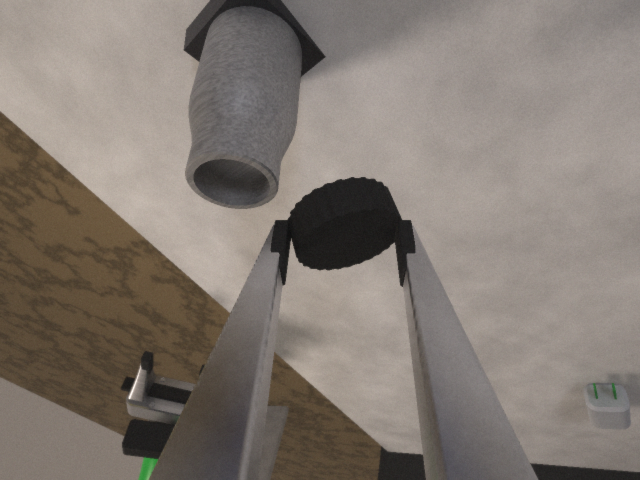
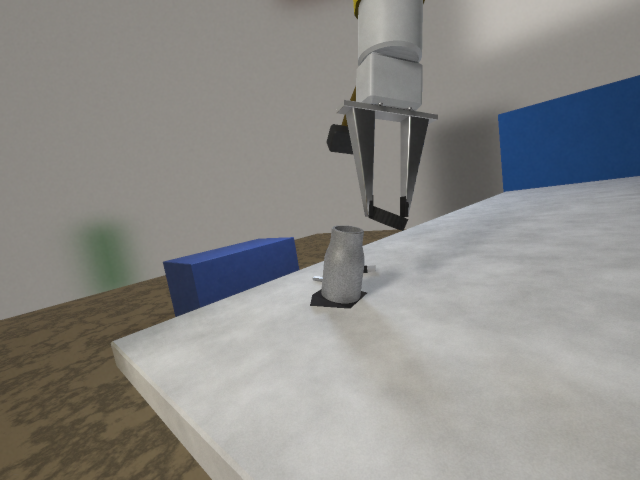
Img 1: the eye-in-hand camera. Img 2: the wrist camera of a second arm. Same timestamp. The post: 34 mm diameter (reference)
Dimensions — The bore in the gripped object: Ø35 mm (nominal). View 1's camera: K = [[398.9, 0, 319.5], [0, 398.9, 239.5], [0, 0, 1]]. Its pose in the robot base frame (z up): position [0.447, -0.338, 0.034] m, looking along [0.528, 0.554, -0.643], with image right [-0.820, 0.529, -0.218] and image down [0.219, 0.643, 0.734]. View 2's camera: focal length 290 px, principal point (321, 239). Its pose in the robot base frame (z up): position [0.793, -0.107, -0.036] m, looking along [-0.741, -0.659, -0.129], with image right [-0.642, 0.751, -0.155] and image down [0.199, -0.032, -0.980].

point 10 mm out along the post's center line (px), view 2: (348, 219)
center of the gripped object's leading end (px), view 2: (385, 224)
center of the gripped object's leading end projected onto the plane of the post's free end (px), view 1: (339, 196)
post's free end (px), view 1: (232, 184)
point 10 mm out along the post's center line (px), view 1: (228, 206)
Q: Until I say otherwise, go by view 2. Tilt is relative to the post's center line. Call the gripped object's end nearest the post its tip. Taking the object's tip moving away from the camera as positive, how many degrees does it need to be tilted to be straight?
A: 8°
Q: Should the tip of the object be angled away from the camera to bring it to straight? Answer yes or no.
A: yes
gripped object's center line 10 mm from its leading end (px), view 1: (347, 234)
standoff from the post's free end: 7.5 mm
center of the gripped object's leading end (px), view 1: (339, 212)
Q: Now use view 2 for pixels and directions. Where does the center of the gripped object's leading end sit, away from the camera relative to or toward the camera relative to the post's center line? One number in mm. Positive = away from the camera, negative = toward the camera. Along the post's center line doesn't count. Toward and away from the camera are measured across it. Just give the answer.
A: 12.2
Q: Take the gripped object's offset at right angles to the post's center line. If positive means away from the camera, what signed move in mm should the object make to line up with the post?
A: -12.2 mm
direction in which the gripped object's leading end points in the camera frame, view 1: [-0.26, -0.83, 0.49]
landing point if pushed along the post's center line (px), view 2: (384, 230)
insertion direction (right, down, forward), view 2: [-0.08, 0.96, 0.27]
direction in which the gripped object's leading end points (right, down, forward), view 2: [-0.35, 0.92, 0.17]
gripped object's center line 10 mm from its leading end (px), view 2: (389, 215)
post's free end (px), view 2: (347, 229)
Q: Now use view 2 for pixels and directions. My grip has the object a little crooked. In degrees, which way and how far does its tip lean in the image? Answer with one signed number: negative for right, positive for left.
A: 15°
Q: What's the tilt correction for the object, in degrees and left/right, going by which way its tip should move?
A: 15° right
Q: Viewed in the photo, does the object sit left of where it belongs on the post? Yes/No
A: No
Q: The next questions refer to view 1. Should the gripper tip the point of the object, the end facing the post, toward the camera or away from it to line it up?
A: Toward the camera
